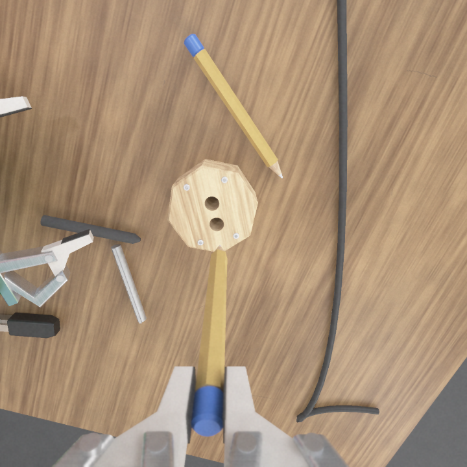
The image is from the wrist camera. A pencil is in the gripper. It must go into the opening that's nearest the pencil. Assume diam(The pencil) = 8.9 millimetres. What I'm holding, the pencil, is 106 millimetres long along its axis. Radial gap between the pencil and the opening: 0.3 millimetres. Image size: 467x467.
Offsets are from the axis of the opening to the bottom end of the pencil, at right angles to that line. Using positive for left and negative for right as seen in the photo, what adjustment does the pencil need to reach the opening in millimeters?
+3 mm
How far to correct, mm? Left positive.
3 mm
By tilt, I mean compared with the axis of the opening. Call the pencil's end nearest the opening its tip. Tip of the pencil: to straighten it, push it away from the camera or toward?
Away
